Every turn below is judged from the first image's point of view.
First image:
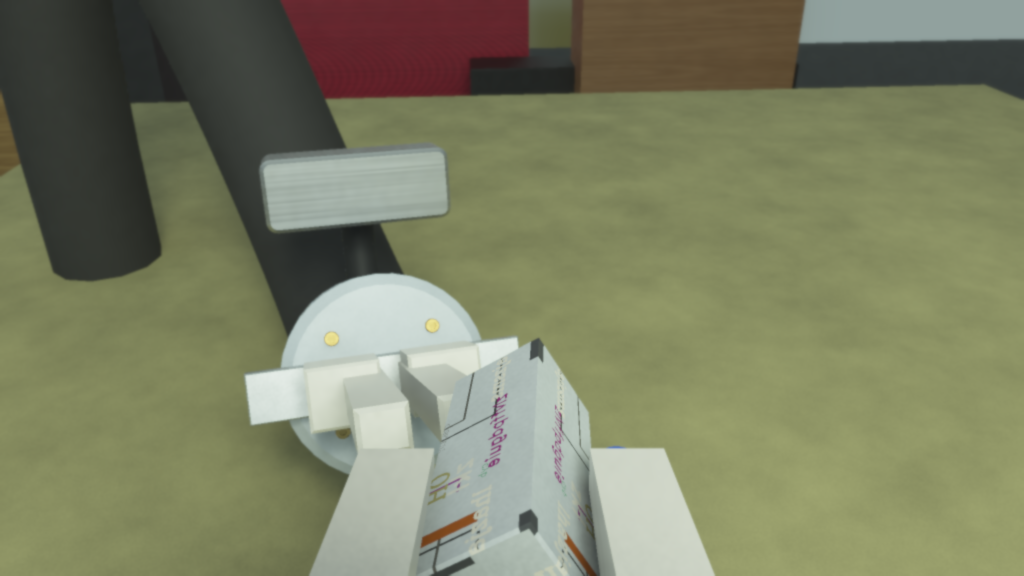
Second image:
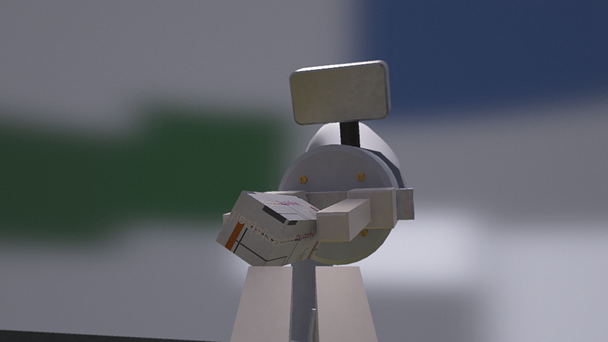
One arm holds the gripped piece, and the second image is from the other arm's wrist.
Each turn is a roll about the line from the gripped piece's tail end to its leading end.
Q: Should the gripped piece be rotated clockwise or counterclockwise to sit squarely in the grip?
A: Clockwise
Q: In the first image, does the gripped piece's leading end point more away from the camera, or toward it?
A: Away
